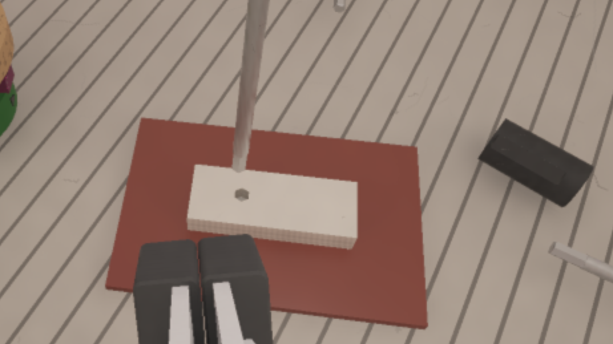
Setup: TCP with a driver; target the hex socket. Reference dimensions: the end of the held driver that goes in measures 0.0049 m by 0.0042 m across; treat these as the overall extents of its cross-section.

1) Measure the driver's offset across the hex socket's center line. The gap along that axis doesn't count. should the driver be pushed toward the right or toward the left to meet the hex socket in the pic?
toward the right
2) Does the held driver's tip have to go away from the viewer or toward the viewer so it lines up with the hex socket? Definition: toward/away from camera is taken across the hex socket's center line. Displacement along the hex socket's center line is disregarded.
toward
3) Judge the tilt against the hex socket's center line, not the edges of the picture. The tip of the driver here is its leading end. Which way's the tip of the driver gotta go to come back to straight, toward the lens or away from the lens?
Toward
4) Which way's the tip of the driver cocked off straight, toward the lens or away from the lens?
Away
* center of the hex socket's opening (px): (241, 194)
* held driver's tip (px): (238, 167)
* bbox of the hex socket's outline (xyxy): [234, 188, 249, 201]
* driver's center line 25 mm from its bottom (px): (243, 124)
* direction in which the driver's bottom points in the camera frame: [0.01, 0.49, 0.87]
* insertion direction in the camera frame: [0.00, 0.53, 0.85]
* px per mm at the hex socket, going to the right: 3.0
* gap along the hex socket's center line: 11 mm
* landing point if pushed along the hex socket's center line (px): (236, 184)
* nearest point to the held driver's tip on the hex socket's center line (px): (244, 178)
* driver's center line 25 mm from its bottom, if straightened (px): (244, 121)
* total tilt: 2°
